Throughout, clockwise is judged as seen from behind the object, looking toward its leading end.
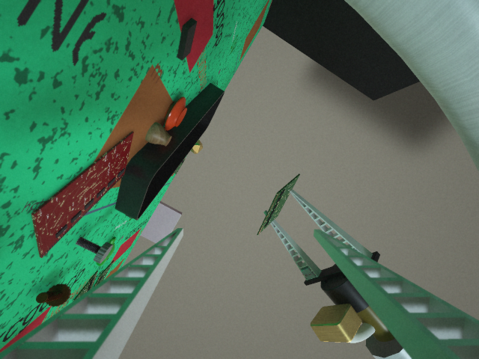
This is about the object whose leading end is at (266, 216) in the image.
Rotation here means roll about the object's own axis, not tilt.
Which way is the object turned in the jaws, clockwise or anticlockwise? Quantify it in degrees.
clockwise, 16 deg
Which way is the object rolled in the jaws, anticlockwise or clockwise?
clockwise
